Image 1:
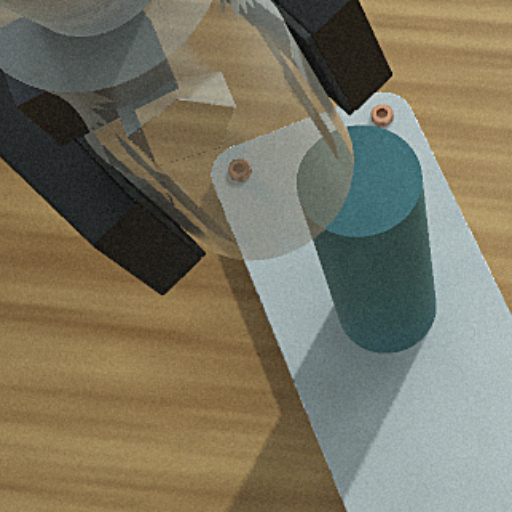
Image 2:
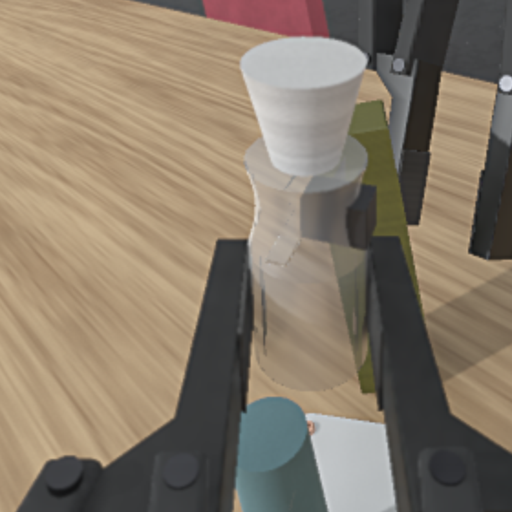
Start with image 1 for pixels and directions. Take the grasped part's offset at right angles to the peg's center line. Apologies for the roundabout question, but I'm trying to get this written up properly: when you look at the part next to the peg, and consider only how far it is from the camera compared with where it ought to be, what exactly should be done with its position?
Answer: Move it farther from the camera

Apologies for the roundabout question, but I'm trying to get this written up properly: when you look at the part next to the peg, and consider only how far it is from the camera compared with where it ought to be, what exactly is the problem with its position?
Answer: It's too close to the camera

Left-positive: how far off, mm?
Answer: 11.3 mm

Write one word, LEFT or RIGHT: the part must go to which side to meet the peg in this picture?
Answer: RIGHT

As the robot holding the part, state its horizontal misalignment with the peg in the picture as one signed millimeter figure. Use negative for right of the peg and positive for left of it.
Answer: +11.3 mm

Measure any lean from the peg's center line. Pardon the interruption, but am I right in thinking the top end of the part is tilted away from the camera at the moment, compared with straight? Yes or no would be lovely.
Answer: No

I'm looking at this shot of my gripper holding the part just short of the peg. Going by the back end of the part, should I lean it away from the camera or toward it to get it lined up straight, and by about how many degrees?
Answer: Away from the camera, 3.0°

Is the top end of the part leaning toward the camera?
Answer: Yes

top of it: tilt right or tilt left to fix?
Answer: right
